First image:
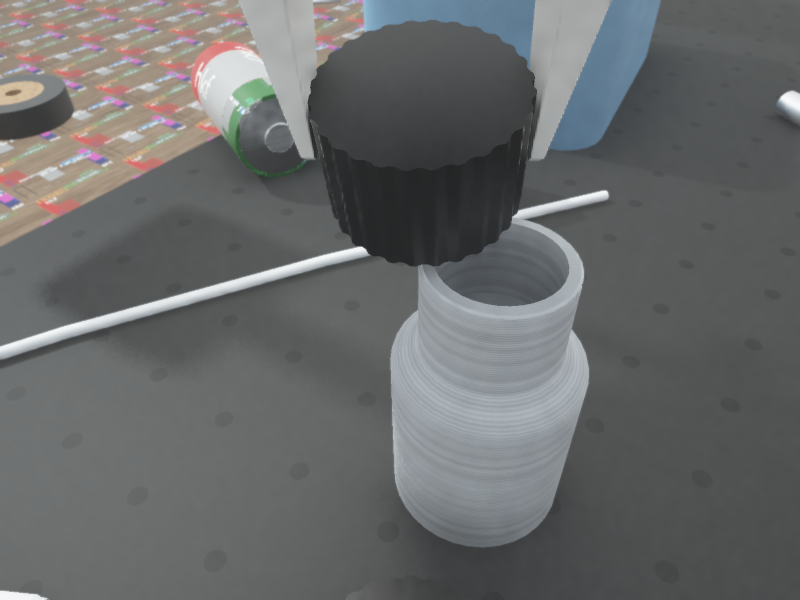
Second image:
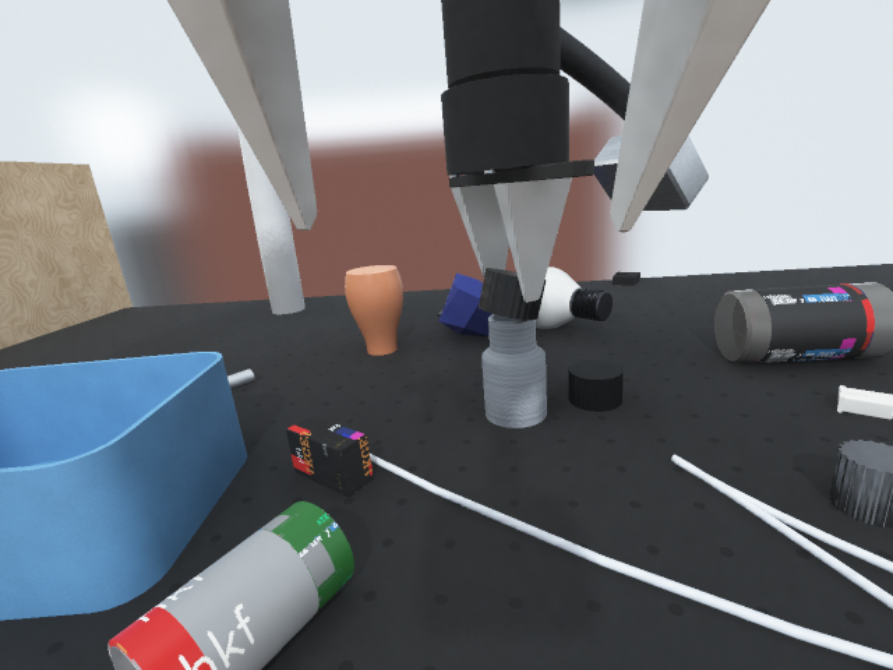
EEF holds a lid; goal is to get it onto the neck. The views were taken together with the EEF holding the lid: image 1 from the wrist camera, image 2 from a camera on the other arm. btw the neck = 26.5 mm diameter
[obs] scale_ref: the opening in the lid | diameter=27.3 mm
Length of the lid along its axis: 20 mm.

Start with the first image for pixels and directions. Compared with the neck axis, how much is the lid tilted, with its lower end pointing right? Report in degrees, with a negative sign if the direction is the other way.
1.3

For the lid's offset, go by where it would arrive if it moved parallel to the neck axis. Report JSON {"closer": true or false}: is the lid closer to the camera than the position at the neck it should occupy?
{"closer": false}

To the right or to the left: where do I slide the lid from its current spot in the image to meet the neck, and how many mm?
To the right, 13.1 mm

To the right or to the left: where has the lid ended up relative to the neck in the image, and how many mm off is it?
To the left, 13.1 mm

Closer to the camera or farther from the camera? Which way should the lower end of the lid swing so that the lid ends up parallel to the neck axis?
closer
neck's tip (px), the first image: (500, 260)
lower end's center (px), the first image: (425, 189)
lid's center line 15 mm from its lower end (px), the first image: (421, 118)
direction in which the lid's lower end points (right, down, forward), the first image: [0.06, 0.54, 0.84]
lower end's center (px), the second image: (507, 312)
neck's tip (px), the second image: (511, 316)
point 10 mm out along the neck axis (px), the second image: (510, 299)
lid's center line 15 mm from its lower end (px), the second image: (513, 284)
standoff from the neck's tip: 6.9 mm
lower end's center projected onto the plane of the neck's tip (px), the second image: (508, 324)
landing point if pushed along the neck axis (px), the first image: (424, 223)
